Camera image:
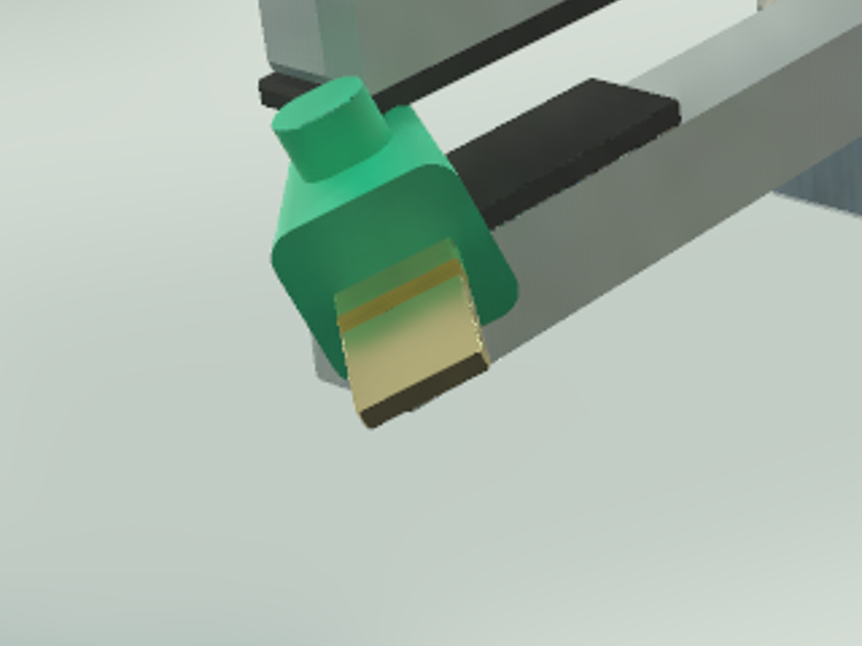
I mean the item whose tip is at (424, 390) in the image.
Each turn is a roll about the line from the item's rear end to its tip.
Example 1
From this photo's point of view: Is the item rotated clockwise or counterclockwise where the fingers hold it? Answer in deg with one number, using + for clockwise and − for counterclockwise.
-20

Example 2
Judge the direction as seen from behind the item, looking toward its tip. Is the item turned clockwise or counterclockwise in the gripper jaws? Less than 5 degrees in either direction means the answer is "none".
clockwise

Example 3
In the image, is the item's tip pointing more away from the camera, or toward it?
toward
